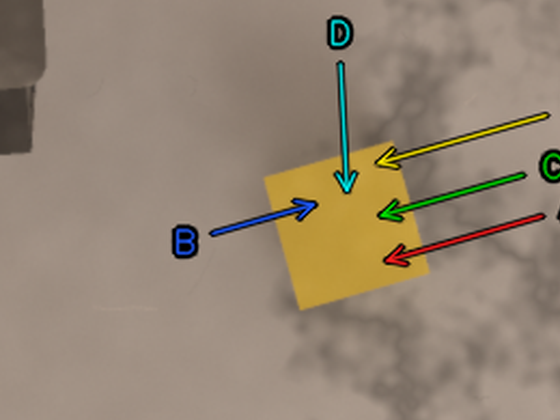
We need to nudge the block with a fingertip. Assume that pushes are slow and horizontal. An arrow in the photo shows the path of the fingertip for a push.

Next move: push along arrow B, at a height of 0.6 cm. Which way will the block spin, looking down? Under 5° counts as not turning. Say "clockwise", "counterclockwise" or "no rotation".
clockwise
